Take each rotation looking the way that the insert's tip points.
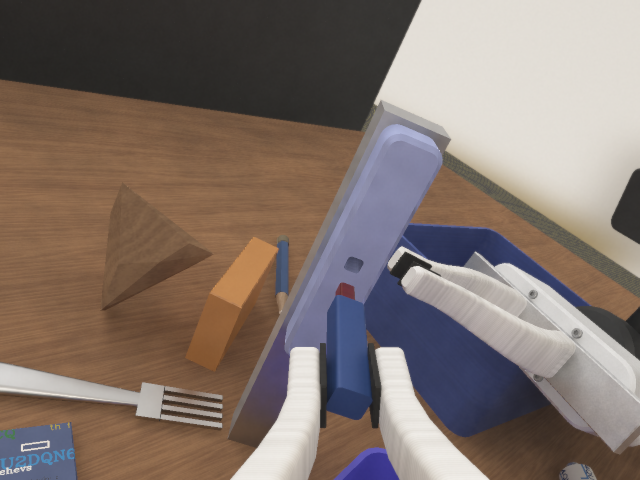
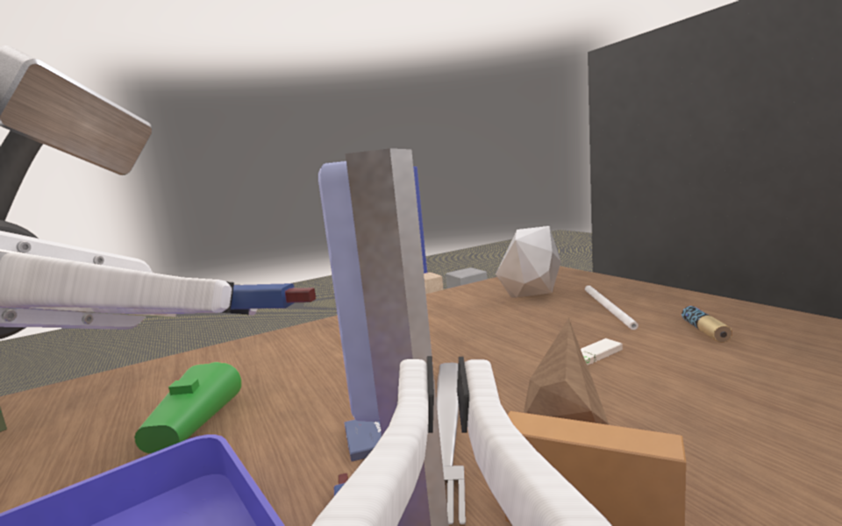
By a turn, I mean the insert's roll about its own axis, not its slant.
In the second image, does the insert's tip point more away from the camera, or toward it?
toward

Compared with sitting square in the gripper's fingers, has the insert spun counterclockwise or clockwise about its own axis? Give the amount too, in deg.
22° clockwise
